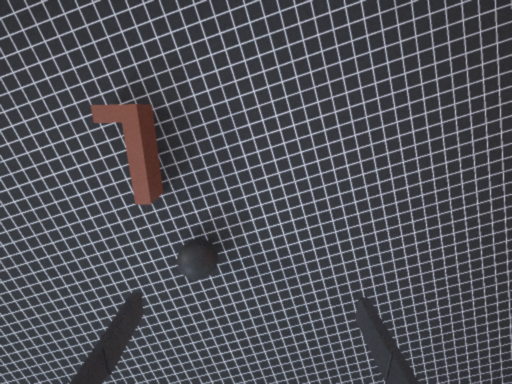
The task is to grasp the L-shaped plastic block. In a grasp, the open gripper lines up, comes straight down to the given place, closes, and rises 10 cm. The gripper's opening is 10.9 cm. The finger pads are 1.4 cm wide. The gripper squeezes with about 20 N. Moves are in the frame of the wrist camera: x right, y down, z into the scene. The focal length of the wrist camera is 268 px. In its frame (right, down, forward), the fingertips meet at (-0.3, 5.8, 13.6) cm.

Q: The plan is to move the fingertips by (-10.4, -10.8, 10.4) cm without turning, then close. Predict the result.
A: It's held firmly, and lifts cleanly.

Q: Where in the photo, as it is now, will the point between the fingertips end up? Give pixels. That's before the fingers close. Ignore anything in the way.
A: (137, 136)

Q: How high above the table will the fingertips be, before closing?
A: 1.6 cm

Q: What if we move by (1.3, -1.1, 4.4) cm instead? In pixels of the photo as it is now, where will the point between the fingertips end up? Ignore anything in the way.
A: (271, 261)

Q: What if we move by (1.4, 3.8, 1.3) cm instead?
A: (276, 363)

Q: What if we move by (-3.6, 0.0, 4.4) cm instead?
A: (197, 277)

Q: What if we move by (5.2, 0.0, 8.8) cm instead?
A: (313, 261)

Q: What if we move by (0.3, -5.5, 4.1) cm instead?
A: (256, 196)

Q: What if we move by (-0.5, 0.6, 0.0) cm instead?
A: (240, 317)
